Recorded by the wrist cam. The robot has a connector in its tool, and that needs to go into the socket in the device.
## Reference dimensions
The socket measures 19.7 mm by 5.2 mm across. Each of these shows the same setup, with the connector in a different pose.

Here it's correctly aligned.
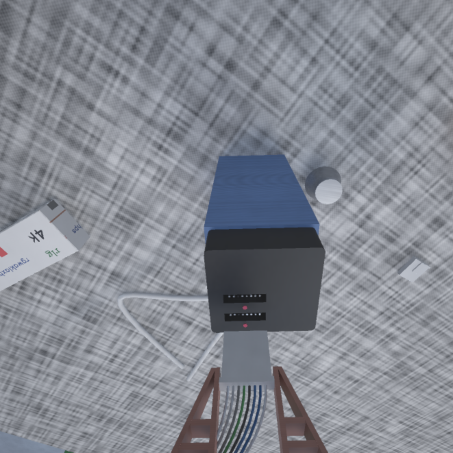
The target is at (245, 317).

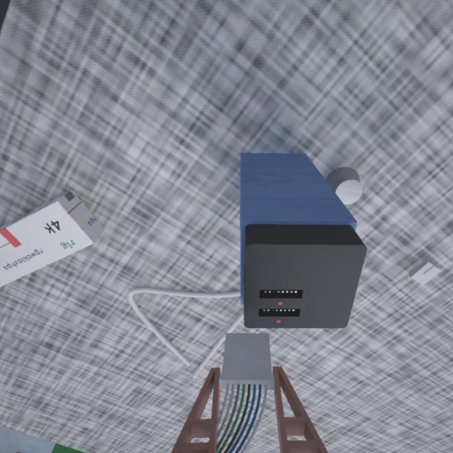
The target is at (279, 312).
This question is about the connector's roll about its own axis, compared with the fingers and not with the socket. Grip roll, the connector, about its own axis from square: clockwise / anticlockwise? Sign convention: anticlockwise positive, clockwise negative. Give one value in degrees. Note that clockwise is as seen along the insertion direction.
0
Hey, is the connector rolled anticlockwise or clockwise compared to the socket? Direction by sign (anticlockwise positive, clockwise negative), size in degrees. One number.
2
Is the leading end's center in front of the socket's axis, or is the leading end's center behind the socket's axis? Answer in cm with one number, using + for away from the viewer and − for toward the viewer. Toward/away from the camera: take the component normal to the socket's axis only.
0.19
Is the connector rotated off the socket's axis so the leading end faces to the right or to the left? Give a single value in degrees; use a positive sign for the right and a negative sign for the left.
2
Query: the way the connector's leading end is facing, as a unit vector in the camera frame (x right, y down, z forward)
[0.03, -0.37, 0.93]

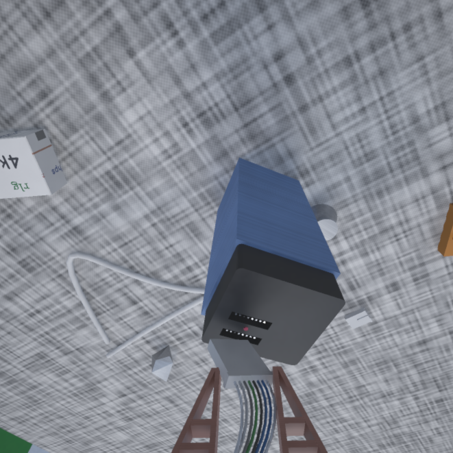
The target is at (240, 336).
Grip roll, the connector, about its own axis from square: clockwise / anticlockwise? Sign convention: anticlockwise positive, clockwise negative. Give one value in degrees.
-21
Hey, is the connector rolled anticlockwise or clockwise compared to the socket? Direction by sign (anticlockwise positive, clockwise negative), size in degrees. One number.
-1
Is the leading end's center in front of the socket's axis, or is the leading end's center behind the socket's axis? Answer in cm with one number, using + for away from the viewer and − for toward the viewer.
-0.32
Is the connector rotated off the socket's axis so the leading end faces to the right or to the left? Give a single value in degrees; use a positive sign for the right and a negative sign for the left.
-24
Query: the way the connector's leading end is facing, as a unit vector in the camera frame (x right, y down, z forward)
[-0.41, -0.20, 0.89]

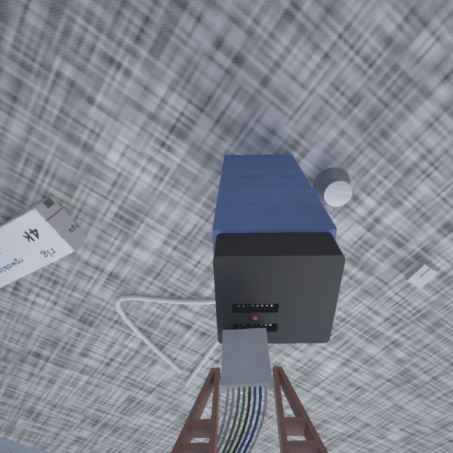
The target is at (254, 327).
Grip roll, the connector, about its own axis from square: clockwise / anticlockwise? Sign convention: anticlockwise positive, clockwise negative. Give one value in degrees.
1
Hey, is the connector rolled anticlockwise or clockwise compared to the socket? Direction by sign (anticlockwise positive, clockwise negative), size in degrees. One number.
2
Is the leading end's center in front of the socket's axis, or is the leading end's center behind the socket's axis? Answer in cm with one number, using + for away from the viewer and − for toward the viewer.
0.15
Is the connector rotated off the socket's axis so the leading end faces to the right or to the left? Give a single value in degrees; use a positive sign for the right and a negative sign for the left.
-1
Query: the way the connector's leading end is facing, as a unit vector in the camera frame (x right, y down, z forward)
[-0.03, -0.55, 0.84]

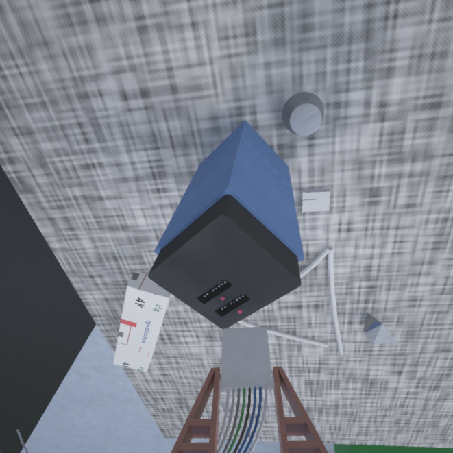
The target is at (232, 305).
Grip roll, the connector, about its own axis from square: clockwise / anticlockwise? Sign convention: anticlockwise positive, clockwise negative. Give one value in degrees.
1
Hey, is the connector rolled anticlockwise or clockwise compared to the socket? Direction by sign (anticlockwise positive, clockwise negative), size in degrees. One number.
-42
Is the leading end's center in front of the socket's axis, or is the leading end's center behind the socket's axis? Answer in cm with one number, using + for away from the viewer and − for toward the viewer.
0.07
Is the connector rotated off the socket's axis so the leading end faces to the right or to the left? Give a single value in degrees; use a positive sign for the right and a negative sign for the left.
-7
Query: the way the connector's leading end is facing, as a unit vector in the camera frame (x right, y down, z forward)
[-0.03, -0.61, 0.79]

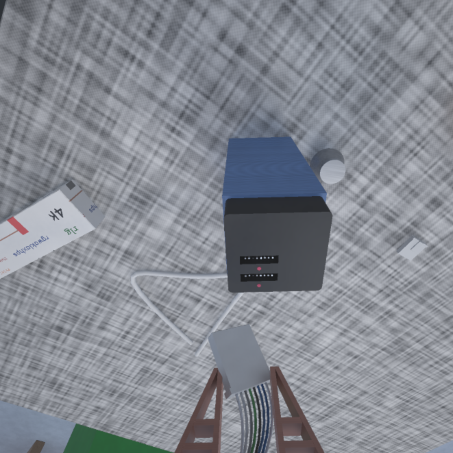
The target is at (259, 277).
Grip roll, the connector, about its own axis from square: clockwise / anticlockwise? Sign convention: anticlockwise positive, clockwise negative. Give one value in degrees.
-29
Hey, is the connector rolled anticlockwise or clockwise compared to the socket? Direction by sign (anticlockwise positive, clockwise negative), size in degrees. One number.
-25
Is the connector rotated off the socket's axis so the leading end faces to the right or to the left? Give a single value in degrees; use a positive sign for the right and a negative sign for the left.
-22
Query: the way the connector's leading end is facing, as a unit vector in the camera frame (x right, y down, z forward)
[-0.39, -0.69, 0.61]
